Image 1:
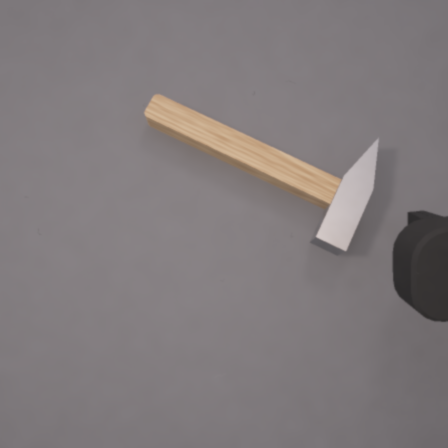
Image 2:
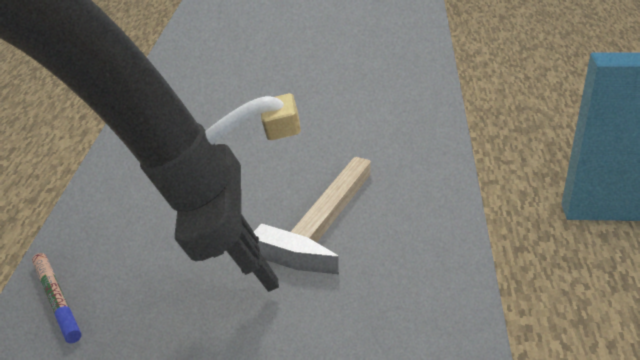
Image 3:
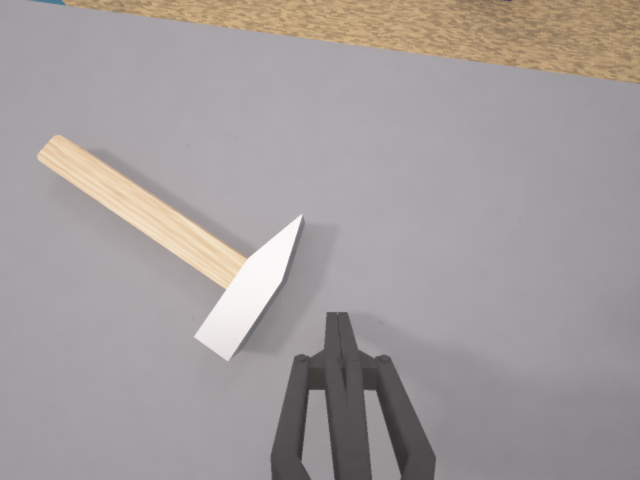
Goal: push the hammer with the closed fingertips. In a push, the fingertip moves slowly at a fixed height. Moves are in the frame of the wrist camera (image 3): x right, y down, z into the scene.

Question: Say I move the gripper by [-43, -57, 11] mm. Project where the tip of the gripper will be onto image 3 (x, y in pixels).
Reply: [275, 236]

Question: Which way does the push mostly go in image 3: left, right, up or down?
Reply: up

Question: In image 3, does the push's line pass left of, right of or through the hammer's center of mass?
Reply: Right of it

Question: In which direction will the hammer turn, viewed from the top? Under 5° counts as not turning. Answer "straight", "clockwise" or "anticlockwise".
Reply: anticlockwise

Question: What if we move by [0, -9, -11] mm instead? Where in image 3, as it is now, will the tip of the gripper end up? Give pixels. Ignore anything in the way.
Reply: [338, 311]

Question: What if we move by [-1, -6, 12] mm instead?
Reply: [334, 307]

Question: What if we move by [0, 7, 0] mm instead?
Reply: [337, 330]
